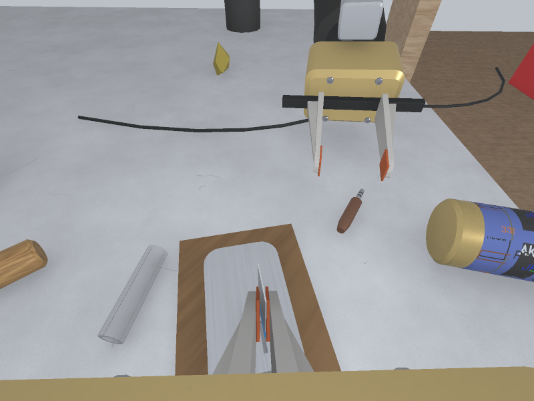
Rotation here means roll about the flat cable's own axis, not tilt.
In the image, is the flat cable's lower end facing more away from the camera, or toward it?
Away
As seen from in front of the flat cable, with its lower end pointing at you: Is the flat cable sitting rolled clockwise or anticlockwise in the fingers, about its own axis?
Clockwise
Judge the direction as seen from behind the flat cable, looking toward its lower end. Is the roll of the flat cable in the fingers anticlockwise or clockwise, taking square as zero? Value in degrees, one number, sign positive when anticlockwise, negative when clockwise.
10
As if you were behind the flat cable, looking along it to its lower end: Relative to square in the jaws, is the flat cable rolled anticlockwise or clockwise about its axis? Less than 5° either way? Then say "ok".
Anticlockwise
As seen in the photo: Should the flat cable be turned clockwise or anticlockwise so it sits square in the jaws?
Clockwise
